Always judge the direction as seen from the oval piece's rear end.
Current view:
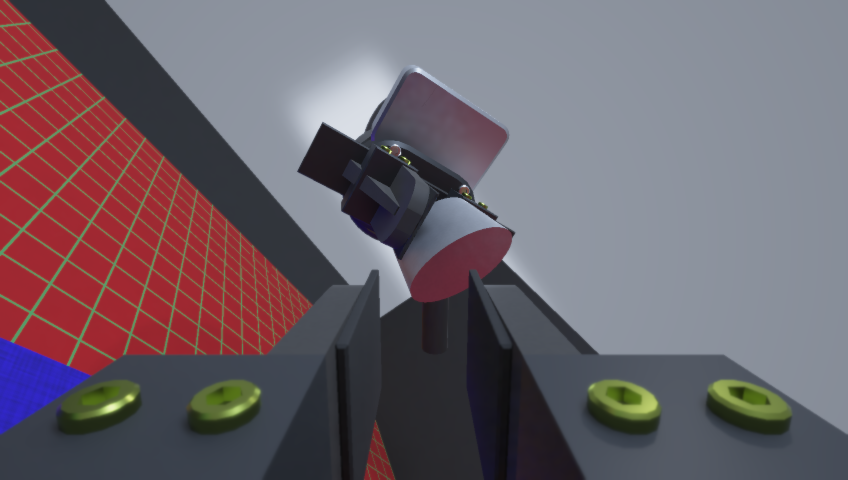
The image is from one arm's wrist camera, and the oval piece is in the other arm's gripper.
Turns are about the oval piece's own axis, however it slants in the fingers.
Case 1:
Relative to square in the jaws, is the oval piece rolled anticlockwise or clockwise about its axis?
Anticlockwise
